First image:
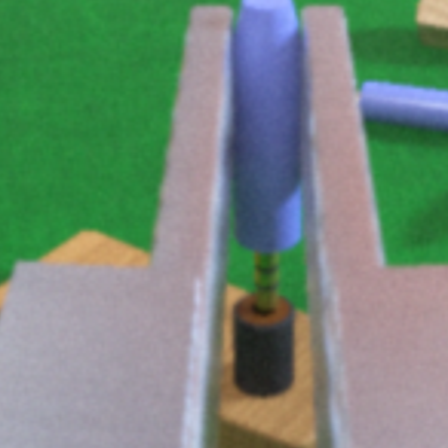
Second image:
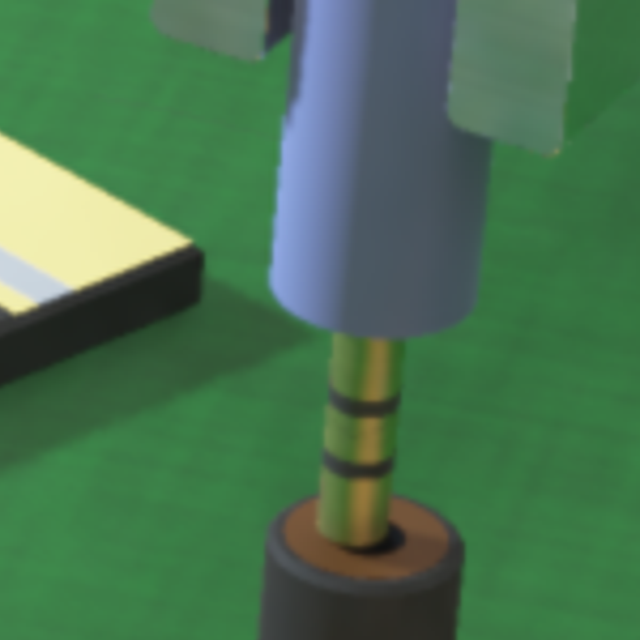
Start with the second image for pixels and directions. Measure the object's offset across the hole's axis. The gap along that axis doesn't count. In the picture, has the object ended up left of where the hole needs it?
Yes
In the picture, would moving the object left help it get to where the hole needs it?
No
